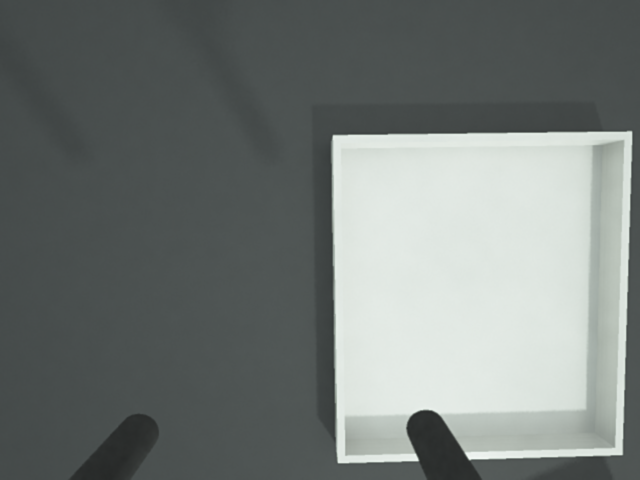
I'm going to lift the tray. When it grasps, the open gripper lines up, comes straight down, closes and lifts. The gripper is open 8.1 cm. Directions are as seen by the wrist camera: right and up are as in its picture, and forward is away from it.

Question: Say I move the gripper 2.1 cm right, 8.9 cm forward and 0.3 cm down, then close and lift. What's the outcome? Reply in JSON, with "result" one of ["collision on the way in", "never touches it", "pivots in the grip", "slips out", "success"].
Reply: {"result": "success"}

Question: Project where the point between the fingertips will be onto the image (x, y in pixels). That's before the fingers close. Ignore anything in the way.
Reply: (336, 355)
